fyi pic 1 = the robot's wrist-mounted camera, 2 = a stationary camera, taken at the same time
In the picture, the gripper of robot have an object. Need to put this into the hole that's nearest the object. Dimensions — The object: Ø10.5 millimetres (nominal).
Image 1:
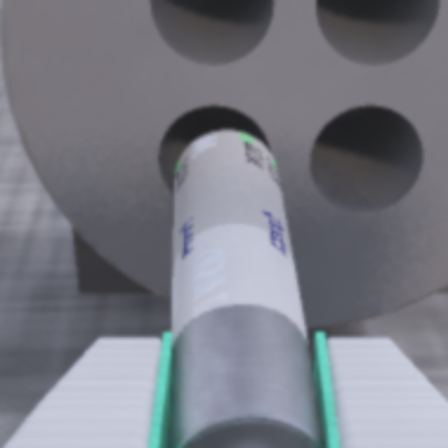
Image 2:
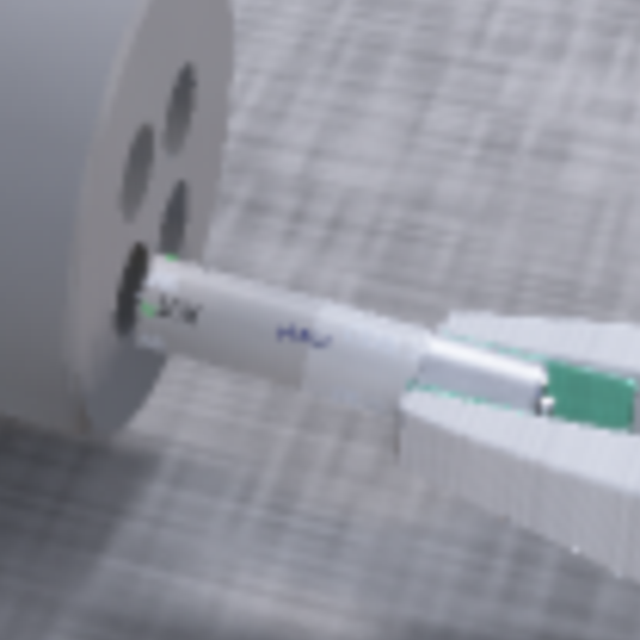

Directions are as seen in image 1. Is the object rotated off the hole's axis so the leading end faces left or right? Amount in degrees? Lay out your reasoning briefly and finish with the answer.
Leading end at (226, 177)
30 mm back along its center line: (239, 350)
If it were straight, that would be at (220, 330)
The difference has a component of 20.6 px right
At about 13.13 px/mm, that's 20.6 / 13.13 = 1.6 mm
Its rear end leans asin(1.6 / 30) = 3° that way, so its leading end points left
Answer: left, 3 degrees
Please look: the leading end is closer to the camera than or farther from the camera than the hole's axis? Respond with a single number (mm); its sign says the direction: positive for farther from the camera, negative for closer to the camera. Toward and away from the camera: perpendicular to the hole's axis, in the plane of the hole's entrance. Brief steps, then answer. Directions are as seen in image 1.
Image 1: leading end at (226, 177), hole at (215, 160)
Image 2: leading end at (145, 299), hole at (131, 291)
Let g be the gap along the axis, d the offset away from image 1's camera, and s the offset to the right in image 1
s ≈ 1.3 mm
In image 1 it looks 1.6 mm out along the axis: 0.36 g + 0.93 d - 0.02 s = 1.6
In image 2 it looks 1.8 mm out along the axis: 0.97 g + 0.12 d + 0.21 s = 1.8
Solving: g = 1.4 mm, d = 1.2 mm
Answer: 1.2
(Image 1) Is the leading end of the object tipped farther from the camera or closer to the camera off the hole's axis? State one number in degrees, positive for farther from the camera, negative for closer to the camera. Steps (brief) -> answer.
If it were straight, the object would be seen about 22° from end-on
It's seen about 26° from end-on
Its rear end leans 26 - 22 = 4° farther from the camera, so its leading end points closer to the camera
Answer: -4
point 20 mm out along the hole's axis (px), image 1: (209, 247)
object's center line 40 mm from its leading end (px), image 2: (501, 400)
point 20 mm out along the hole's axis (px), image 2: (304, 335)
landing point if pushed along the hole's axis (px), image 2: (134, 296)
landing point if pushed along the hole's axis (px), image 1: (226, 172)
